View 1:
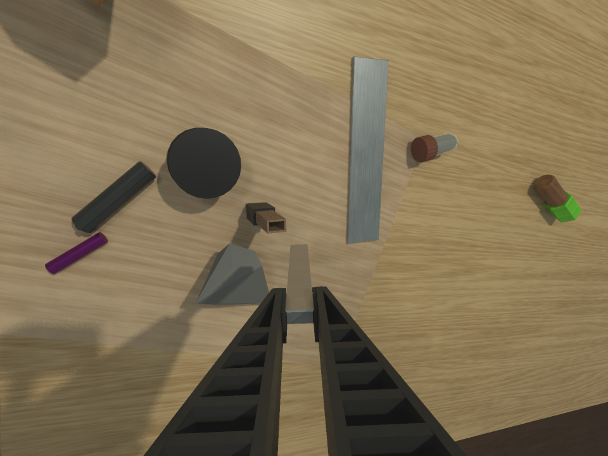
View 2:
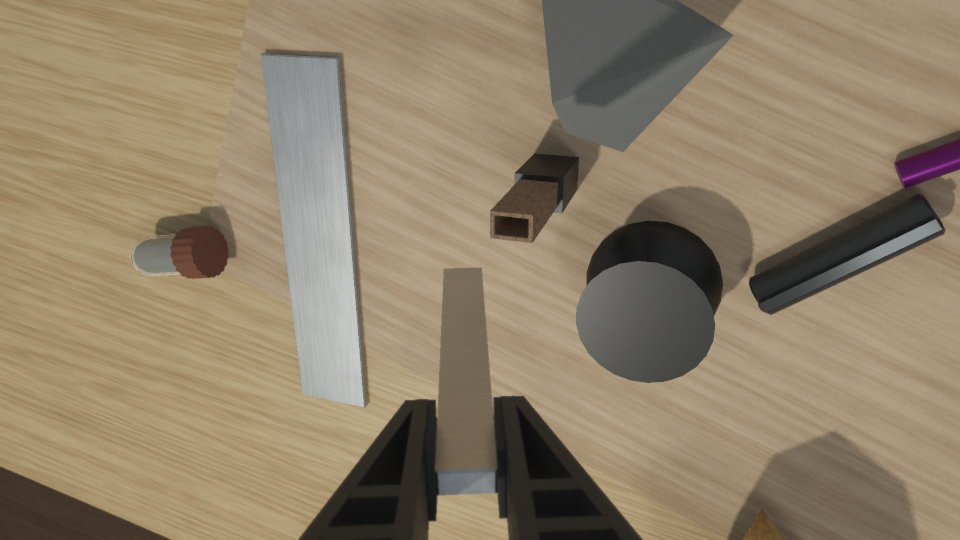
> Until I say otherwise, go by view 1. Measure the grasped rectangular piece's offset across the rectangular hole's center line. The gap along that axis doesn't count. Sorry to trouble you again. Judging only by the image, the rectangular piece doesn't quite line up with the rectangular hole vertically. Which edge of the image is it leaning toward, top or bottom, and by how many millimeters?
Bottom, 3.0 mm
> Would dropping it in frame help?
No
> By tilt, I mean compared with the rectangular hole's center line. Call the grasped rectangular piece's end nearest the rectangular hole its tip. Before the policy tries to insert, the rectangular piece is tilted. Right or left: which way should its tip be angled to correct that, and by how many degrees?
Left, 20 degrees
